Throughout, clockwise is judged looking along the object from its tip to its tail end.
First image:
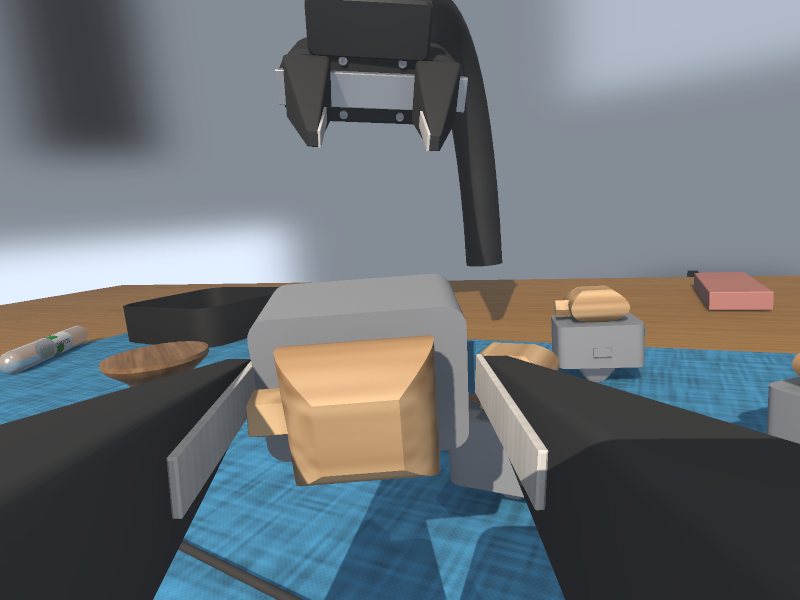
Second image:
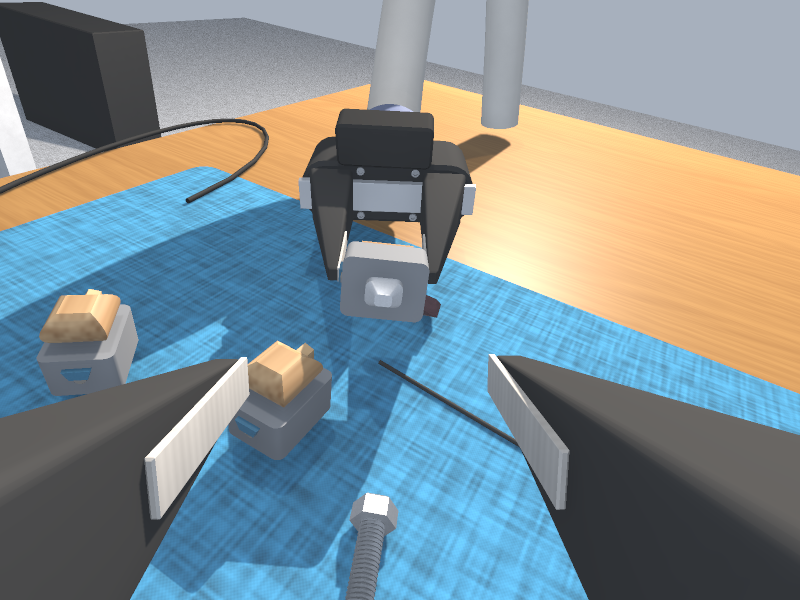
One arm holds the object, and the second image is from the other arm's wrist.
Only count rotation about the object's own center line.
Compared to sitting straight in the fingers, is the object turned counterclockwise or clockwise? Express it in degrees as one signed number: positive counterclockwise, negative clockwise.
-4

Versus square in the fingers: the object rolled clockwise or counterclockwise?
Clockwise
